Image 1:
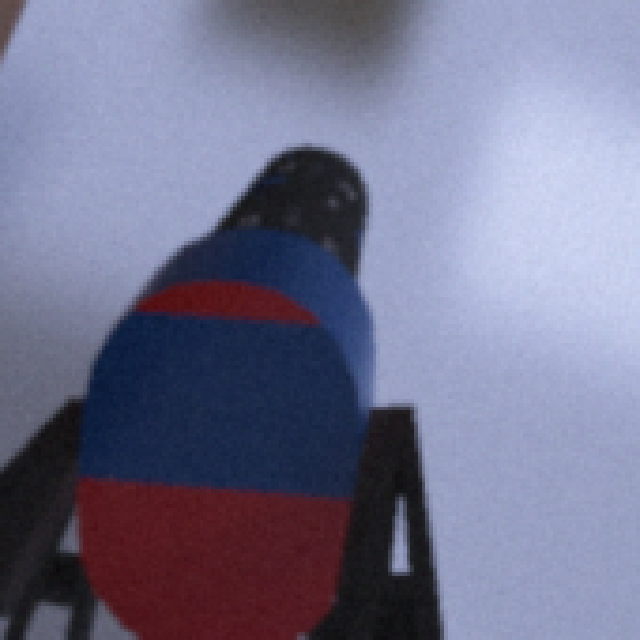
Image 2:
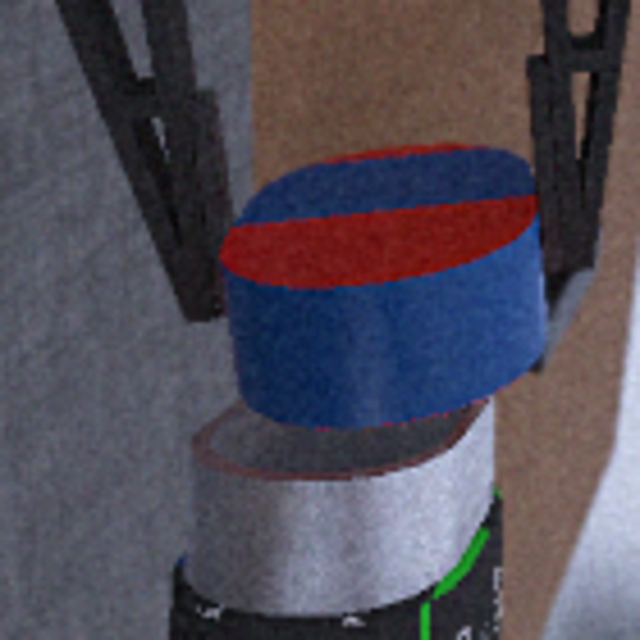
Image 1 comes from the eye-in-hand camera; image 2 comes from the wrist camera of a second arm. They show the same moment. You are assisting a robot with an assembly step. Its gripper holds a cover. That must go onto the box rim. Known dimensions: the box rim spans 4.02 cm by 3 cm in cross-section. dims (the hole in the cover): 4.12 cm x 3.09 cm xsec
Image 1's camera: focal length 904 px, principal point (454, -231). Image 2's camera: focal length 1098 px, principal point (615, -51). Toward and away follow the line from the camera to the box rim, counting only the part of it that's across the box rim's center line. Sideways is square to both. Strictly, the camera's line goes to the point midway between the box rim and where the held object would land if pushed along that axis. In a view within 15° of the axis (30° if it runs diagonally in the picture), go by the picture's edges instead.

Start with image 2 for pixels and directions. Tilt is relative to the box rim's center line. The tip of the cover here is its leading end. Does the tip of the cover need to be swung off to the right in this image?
No.
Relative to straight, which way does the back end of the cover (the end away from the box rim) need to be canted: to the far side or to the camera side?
Far side
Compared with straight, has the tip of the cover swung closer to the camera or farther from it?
farther
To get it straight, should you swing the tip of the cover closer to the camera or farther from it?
closer
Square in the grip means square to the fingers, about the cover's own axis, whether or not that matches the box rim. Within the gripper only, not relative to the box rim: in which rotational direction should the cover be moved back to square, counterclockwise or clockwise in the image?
Counterclockwise
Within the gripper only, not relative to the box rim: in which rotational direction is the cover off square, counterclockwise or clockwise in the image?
Clockwise
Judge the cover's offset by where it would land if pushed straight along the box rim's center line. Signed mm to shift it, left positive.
5.4 mm
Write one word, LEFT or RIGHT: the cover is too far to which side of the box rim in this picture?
RIGHT
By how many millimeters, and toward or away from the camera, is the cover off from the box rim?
5.0 mm away from the camera.
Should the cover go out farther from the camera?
No
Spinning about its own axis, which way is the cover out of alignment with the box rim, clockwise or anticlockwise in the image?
It's out anticlockwise.
